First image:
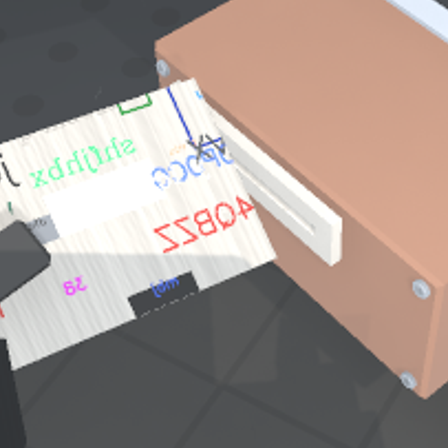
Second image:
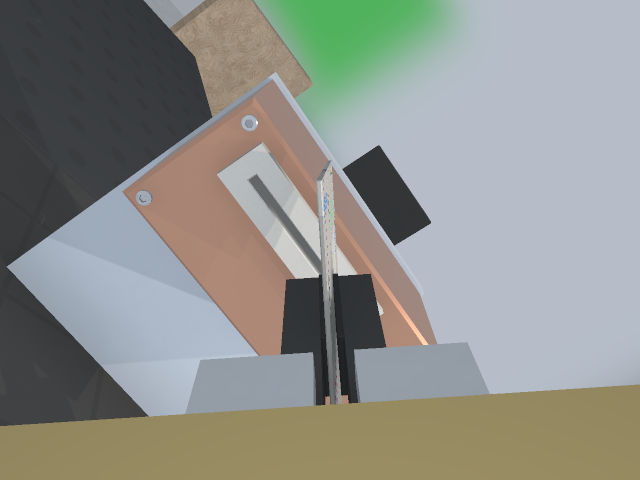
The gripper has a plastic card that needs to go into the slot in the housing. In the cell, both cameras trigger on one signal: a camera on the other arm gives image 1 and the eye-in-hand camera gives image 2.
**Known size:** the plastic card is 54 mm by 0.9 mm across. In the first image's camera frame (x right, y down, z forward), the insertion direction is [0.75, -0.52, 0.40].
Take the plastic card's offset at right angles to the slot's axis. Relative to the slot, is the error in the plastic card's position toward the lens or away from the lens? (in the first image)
Toward the lens

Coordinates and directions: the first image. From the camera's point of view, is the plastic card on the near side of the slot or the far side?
The near side.

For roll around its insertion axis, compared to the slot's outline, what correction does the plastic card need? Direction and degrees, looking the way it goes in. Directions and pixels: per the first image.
Counterclockwise 30°

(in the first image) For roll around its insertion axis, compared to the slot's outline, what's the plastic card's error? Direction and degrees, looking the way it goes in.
Clockwise 30°

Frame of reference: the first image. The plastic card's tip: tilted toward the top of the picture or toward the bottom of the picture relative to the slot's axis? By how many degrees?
10° down

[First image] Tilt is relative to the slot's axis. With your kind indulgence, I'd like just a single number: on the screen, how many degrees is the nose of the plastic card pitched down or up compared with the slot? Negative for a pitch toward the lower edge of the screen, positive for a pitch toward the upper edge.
-10°

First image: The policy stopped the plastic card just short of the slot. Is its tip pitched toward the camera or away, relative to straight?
Its tip is pitched toward the camera.

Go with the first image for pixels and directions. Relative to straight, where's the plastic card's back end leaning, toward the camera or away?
It's leaning away from the camera.
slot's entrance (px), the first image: [247, 173]
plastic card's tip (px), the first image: [235, 167]
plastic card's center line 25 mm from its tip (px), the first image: [152, 199]
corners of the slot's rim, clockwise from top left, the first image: [186, 115], [314, 227], [313, 235], [187, 123]
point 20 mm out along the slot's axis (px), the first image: [191, 208]
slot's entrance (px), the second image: [303, 247]
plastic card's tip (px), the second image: [335, 246]
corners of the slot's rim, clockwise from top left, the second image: [248, 180], [256, 174], [355, 308], [347, 313]
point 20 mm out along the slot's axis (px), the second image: [301, 272]
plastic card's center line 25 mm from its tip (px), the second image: [334, 264]
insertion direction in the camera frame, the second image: [0.01, -0.35, 0.94]
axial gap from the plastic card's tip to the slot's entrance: 6.6 mm
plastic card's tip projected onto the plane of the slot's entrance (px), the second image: [334, 239]
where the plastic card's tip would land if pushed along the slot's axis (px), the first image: [254, 155]
